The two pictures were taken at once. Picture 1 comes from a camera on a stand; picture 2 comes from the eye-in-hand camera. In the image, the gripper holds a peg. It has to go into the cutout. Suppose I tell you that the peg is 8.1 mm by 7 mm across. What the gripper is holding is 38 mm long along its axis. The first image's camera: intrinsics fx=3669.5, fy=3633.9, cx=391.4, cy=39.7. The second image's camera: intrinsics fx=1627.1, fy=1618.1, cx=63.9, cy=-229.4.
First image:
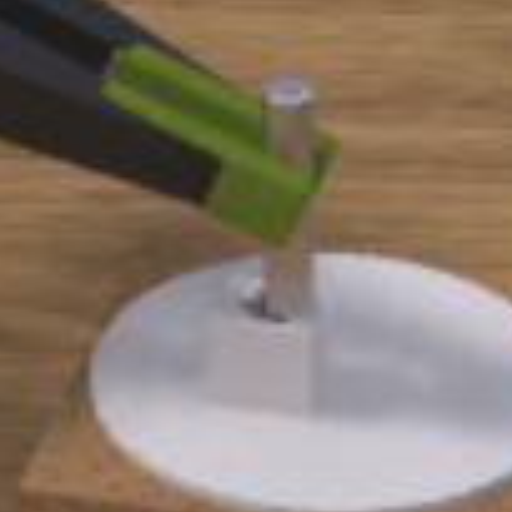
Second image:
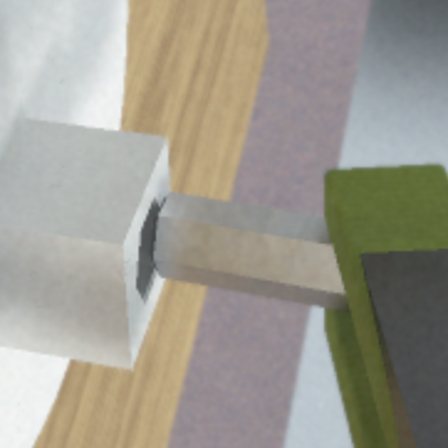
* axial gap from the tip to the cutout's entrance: 0.3 mm
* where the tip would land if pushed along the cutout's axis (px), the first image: (288, 309)
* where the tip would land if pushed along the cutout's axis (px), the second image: (157, 233)
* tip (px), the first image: (288, 307)
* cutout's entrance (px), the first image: (270, 306)
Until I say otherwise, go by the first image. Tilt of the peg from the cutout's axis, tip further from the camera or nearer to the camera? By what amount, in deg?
1 degree nearer
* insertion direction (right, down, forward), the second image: [-0.95, -0.06, 0.30]
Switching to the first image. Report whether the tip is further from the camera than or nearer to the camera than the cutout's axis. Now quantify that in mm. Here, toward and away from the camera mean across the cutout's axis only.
0.8 mm nearer
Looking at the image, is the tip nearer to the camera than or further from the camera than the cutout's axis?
nearer
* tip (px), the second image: (160, 233)
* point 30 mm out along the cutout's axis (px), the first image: (277, 136)
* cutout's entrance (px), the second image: (149, 250)
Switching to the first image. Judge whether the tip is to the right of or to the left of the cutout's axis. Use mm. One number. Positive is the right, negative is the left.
+2.7
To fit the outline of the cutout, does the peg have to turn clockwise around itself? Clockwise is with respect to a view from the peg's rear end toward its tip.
no
